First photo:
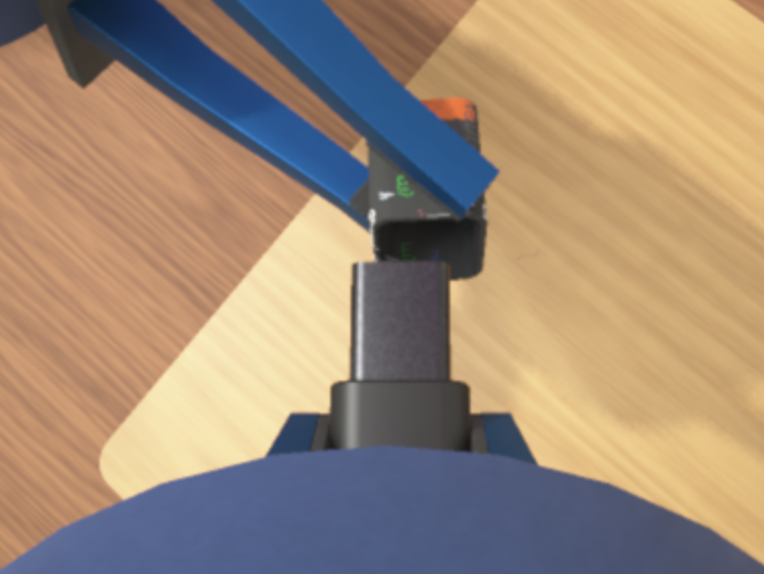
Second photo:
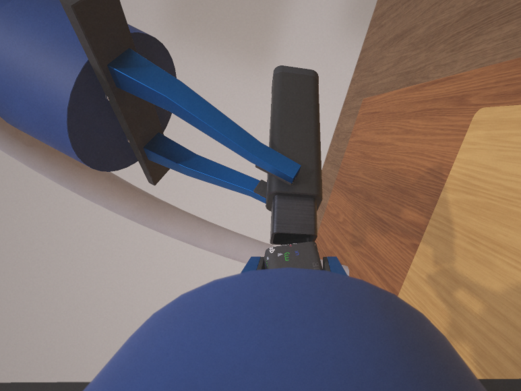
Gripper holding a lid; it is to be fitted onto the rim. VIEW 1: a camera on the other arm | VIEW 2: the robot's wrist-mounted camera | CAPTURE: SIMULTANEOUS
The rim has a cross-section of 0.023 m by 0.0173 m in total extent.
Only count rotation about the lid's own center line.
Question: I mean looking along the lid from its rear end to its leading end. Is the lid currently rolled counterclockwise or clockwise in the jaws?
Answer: Clockwise
